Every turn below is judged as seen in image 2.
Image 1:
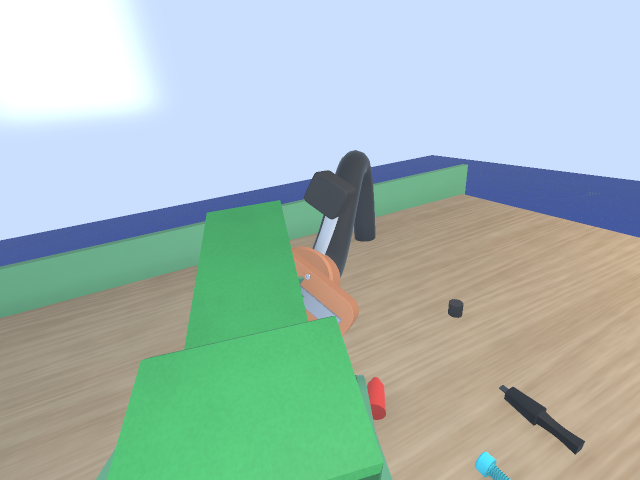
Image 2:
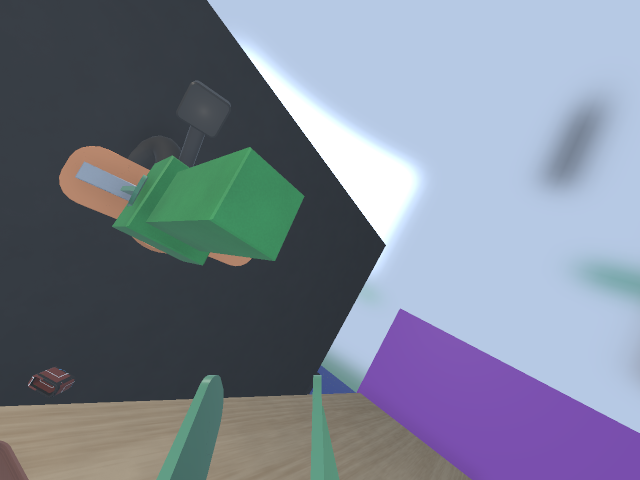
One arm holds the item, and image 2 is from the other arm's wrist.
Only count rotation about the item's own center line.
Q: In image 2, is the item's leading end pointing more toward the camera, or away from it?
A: toward
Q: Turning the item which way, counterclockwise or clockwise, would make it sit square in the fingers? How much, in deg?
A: 4.3° counterclockwise
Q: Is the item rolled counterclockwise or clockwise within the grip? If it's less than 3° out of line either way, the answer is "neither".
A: clockwise
